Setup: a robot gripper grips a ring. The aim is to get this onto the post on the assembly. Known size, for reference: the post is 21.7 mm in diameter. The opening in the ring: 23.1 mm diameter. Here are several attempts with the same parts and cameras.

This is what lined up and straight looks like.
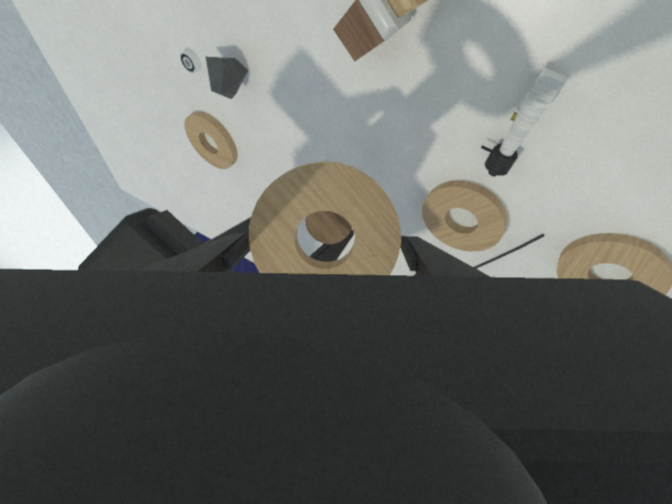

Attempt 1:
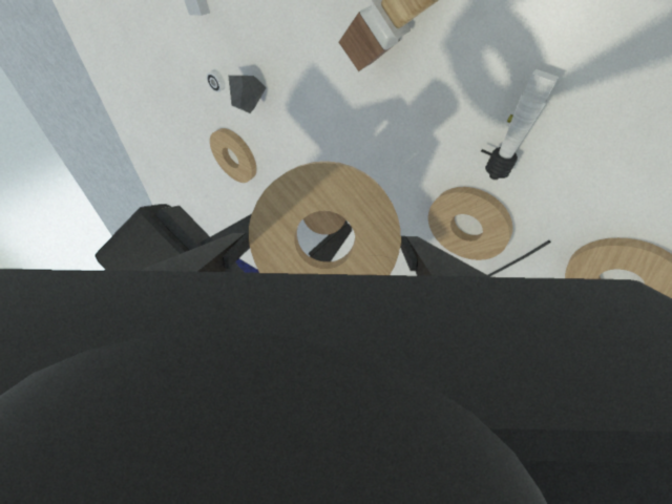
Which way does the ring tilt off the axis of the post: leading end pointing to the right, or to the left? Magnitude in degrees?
left, 4.5 degrees
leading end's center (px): (326, 234)
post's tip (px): (324, 212)
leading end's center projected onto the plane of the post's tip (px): (334, 222)
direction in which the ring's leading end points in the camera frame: [0.01, -0.31, 0.95]

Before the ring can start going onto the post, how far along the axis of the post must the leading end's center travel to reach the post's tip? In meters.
Hard to tell when looking along the axis: about 0.0200 to 0.0380 m. A side view would help.

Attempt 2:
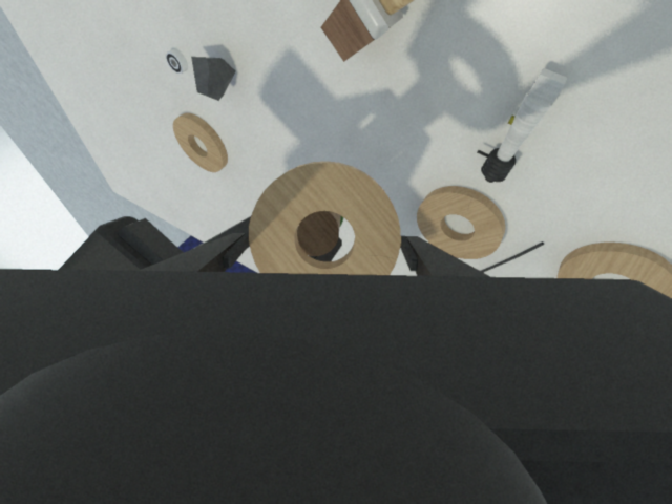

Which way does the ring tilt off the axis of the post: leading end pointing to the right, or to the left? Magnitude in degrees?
0.0 degrees
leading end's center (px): (326, 234)
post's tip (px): (313, 232)
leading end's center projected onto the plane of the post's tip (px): (327, 228)
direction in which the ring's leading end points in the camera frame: [0.01, -0.31, 0.95]
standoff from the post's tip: 0.0102 m
